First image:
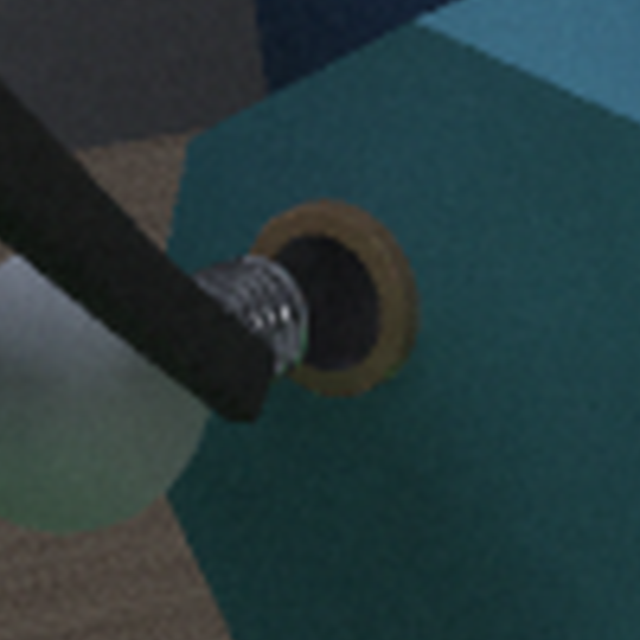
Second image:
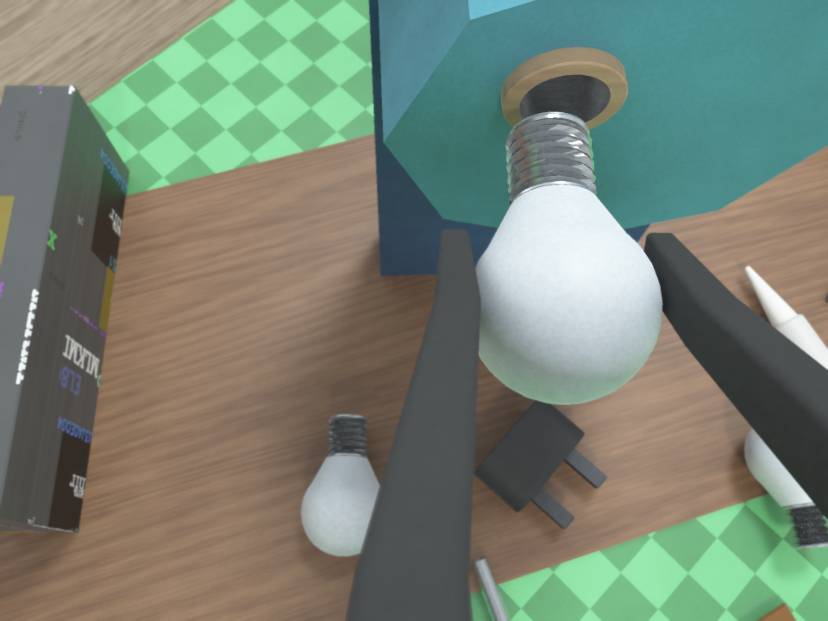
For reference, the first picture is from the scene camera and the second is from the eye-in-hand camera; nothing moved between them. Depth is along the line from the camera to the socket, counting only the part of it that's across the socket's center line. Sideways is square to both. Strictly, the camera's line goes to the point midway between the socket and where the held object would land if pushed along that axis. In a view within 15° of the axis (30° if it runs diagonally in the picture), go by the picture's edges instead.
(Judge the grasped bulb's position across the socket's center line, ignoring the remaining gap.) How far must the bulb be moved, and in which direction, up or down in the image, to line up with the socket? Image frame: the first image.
1.8 mm down

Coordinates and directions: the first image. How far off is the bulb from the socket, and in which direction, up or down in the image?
1.8 mm up

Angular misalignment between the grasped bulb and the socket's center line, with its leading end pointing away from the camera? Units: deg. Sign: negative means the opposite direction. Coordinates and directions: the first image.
-1.3

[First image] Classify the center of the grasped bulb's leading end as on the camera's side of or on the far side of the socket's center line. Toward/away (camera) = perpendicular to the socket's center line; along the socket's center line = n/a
Far side

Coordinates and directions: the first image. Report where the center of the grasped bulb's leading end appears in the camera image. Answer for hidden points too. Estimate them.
(260, 318)

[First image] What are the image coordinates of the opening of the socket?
(322, 303)

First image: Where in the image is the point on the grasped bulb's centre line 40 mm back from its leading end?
(55, 392)

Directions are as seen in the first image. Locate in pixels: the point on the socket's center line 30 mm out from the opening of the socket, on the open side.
(186, 373)

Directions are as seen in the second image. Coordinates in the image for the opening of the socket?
(564, 103)

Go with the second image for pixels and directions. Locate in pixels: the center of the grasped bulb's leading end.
(547, 136)

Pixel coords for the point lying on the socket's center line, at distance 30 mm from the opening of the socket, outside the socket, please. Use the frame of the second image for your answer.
(582, 236)

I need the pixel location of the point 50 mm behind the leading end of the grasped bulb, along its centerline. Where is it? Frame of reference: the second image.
(567, 373)

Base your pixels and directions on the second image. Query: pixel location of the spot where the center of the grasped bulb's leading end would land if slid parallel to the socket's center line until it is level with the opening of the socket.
(543, 103)

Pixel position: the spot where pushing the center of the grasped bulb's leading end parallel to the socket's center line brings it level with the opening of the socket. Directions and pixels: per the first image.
(295, 301)

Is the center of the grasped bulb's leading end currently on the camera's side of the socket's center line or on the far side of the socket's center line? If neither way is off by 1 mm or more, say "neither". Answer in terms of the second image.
Camera's side

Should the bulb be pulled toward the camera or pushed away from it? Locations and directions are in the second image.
pushed

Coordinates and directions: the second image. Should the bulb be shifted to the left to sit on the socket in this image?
No

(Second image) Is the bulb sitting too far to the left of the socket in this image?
Yes
